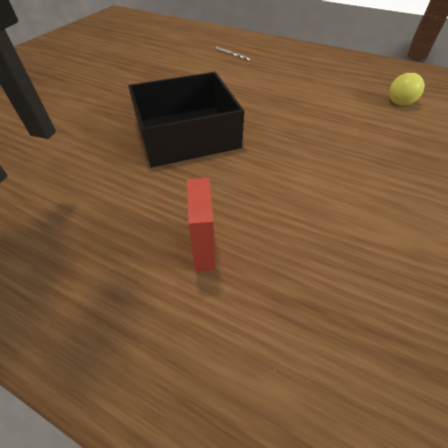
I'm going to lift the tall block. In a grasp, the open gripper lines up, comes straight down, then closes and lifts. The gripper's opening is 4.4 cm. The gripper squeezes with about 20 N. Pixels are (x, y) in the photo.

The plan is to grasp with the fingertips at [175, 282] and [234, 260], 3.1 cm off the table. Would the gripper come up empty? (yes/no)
yes
